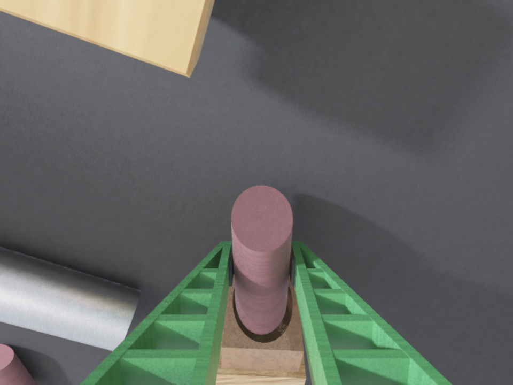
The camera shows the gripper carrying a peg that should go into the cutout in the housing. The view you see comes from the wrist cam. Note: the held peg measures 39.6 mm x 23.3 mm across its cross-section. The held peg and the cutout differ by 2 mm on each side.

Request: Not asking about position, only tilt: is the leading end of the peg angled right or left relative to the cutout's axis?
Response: Right
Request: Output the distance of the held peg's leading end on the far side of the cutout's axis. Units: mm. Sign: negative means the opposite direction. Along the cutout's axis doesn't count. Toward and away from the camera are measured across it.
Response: 0.2
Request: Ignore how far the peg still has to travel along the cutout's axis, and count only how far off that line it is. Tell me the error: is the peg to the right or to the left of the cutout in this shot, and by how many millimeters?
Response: To the left, 0.9 millimeters
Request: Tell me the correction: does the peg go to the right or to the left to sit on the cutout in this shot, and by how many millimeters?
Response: To the right, 0.9 millimeters
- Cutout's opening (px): (262, 298)
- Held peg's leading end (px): (261, 294)
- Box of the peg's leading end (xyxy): [235, 262, 287, 333]
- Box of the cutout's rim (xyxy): [232, 263, 292, 342]
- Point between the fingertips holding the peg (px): (261, 253)
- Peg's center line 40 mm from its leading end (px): (261, 227)
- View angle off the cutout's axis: 39°
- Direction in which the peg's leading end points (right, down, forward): [0.00, 0.82, 0.57]
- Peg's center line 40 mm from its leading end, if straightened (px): (269, 227)
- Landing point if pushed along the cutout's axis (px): (260, 298)
